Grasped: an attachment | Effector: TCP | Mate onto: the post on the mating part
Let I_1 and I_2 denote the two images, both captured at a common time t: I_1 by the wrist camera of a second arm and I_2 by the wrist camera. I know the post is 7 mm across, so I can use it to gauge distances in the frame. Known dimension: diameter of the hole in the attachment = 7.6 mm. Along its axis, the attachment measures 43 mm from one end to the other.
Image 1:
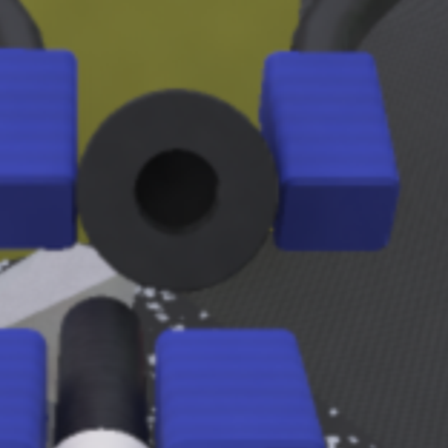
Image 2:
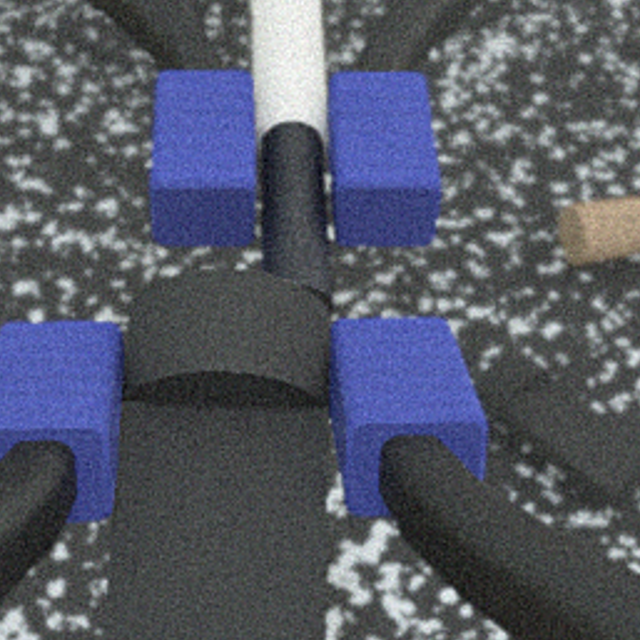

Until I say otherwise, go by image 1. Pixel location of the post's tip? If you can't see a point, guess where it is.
[101, 334]

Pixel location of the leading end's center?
[177, 192]

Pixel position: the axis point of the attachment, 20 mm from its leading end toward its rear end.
[175, 178]

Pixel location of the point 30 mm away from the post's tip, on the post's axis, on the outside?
[101, 214]

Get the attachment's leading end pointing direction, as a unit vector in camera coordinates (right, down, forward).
[0.01, 0.22, -0.98]

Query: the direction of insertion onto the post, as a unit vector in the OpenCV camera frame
[0.05, 0.46, -0.89]

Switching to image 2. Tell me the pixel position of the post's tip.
[298, 310]

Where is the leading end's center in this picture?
[229, 318]

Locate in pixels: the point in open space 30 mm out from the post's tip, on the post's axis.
[308, 570]

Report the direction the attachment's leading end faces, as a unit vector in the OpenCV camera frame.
[0.02, -0.90, 0.43]

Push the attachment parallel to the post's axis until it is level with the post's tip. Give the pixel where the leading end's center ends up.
[230, 241]

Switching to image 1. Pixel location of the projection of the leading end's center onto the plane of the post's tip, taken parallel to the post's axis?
[182, 231]

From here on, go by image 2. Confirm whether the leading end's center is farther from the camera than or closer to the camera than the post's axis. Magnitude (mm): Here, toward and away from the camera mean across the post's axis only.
9 mm closer

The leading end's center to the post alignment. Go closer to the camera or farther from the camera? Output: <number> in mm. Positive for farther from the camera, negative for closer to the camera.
+9

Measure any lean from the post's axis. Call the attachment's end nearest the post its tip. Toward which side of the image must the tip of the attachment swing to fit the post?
Left

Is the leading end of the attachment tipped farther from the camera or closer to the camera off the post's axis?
Closer

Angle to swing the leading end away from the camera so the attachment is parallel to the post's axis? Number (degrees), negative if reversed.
+15

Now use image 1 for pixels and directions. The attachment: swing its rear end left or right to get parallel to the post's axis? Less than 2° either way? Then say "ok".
ok
